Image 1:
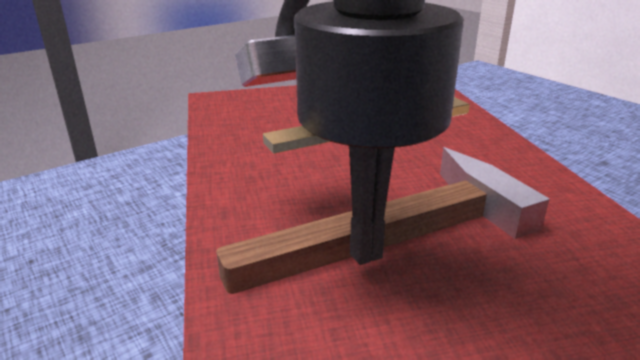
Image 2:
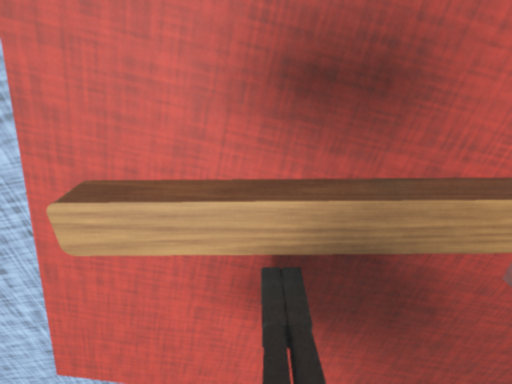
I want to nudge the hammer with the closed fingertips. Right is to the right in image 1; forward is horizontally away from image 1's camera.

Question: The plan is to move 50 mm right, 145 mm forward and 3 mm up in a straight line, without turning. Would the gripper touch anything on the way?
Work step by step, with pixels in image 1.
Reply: Path of the gripper's tip: [366, 256] to [410, 151]
Height above the table: 13 mm to 16 mm
After 16 mm, a finger hits the hammer at [365, 235].
Answer: Yes.
